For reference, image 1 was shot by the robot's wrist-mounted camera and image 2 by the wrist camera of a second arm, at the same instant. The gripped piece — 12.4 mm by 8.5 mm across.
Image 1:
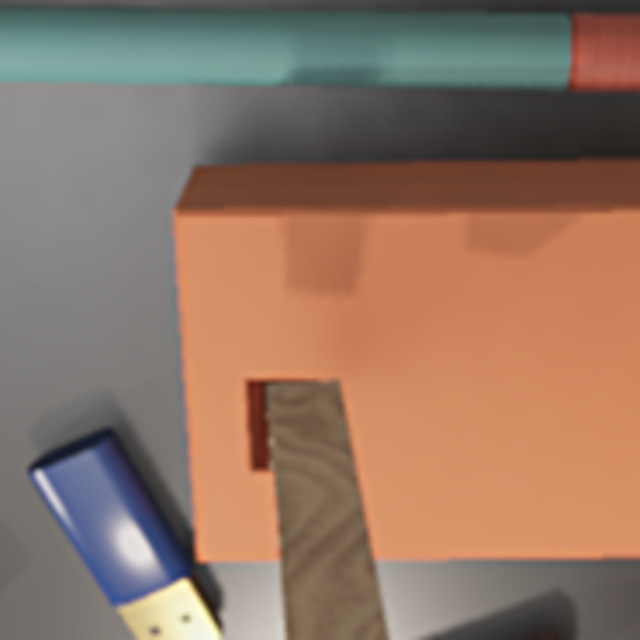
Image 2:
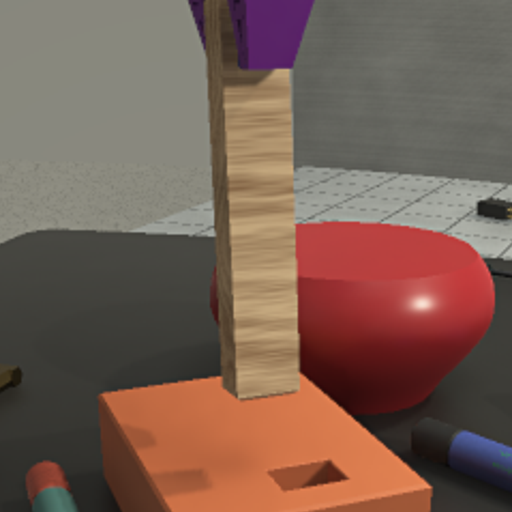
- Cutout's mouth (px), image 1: (284, 425)
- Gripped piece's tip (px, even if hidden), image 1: (305, 425)
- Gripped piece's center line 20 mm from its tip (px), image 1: (316, 508)
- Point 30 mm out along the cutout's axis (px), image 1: (269, 541)
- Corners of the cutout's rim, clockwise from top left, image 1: (245, 379), (320, 378), (322, 470), (250, 471)
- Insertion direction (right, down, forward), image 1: [-0.01, -0.40, 0.92]
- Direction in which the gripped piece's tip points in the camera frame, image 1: [-0.11, -0.40, 0.91]
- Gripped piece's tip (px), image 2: (260, 392)
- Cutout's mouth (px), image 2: (306, 474)
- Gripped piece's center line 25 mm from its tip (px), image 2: (255, 261)
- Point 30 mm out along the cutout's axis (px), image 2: (308, 327)
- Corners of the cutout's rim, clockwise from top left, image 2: (265, 469), (328, 458), (348, 479), (283, 491)
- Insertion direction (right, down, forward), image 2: [0.03, 0.91, 0.41]
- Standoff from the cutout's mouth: 16.8 mm
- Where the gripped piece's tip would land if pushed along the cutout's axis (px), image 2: (261, 473)
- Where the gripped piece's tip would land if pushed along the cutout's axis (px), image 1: (311, 369)
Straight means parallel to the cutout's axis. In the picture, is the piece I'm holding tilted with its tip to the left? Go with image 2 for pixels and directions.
No
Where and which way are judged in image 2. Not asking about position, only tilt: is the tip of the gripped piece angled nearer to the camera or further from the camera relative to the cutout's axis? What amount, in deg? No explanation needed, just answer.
5° nearer
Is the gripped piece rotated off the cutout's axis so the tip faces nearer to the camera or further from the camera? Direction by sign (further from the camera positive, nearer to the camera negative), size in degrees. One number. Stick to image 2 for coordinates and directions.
-5
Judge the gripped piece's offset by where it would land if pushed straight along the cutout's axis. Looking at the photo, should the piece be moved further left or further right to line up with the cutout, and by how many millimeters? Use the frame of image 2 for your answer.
Further right, 8.9 mm
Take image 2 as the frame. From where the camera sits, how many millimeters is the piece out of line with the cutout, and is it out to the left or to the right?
8.9 mm, to the left
